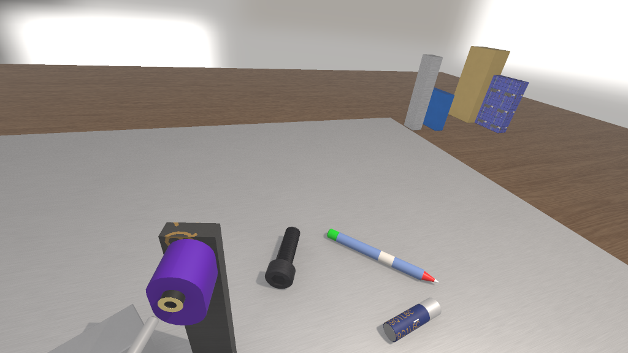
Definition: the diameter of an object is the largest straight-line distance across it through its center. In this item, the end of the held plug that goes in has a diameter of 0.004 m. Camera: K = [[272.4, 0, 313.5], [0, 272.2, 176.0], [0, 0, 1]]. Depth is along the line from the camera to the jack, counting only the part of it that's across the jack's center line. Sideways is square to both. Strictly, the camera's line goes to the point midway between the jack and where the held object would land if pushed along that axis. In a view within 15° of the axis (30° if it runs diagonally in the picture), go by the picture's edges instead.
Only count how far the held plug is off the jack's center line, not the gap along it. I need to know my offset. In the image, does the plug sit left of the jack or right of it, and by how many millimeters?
Left of it, 3.4 mm

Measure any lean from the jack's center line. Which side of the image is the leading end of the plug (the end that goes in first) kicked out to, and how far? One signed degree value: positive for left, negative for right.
-7°

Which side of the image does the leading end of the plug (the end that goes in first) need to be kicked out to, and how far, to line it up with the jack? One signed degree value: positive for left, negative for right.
7°

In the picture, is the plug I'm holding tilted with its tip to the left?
No
